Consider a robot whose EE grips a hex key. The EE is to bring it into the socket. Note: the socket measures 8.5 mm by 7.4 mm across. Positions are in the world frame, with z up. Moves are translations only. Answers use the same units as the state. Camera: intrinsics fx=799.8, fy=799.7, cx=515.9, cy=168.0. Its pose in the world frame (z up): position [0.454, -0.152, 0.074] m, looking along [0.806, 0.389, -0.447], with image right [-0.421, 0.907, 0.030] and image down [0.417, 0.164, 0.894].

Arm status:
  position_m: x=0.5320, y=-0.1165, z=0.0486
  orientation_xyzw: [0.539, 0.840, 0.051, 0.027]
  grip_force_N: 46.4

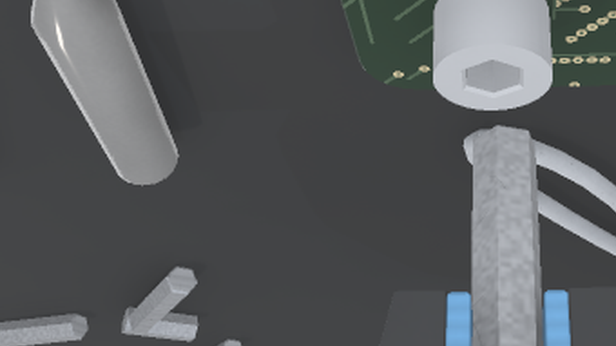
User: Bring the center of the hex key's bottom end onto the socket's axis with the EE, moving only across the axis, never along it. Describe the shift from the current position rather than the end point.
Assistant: x=0.0041, y=0.0004, z=0.0000
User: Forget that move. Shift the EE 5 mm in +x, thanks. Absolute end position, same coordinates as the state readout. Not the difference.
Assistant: x=0.5370, y=-0.1165, z=0.0486
